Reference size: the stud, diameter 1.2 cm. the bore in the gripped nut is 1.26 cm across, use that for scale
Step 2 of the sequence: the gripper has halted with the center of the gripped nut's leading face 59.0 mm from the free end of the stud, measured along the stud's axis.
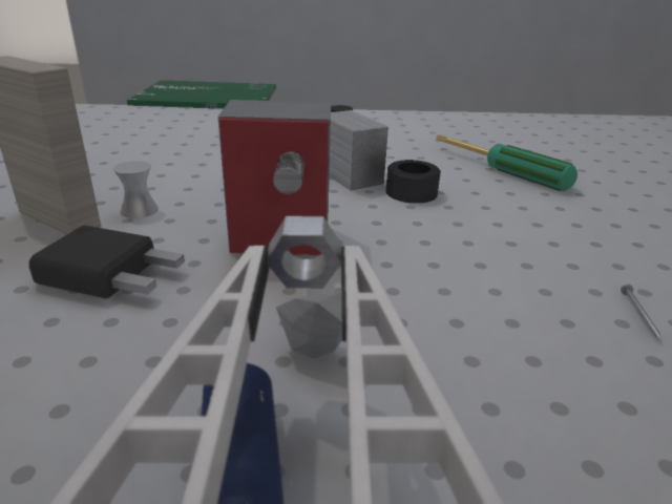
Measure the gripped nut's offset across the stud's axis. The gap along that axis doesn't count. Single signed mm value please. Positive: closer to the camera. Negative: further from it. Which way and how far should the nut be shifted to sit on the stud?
-4.9
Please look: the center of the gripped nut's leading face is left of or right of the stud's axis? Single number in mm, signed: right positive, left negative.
+9.9
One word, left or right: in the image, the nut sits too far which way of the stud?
right
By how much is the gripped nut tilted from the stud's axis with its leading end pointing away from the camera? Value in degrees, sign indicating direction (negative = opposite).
-6
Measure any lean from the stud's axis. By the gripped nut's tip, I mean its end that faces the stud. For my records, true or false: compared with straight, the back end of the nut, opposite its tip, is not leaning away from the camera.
False
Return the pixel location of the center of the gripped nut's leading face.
x=305, y=242
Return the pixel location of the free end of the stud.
x=287, y=181
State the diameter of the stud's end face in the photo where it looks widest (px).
28
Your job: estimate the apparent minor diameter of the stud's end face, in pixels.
26
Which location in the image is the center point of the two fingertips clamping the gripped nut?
x=304, y=258
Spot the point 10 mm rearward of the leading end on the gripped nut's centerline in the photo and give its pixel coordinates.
x=303, y=262
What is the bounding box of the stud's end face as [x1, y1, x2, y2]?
[273, 168, 301, 194]
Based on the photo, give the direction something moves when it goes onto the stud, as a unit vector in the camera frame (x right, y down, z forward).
[0.00, -0.48, 0.88]
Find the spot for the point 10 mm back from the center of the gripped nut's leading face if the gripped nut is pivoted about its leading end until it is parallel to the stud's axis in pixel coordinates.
x=304, y=259
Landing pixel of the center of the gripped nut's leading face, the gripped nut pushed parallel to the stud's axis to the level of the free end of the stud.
x=313, y=174
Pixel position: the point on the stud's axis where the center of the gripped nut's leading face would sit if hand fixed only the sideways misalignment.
x=271, y=251
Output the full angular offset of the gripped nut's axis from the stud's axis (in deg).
6
